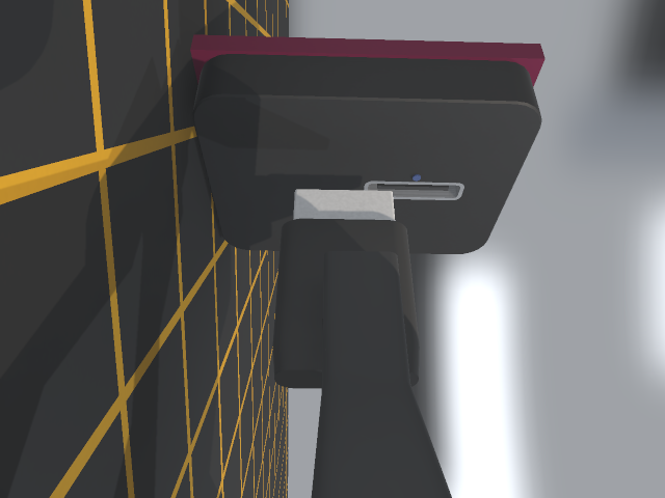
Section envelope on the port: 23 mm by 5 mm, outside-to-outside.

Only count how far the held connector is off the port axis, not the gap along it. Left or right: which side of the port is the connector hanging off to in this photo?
left
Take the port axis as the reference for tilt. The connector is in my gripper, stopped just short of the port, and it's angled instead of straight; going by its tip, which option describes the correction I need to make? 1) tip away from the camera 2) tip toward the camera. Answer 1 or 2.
2
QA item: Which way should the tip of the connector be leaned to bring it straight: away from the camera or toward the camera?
The tip should be leaned 5° toward the camera.
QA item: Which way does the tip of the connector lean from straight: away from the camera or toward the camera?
The tip leans 5° away from the camera.
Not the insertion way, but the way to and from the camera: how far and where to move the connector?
9.8 mm farther from the camera
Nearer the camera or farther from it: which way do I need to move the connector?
Farther from it.
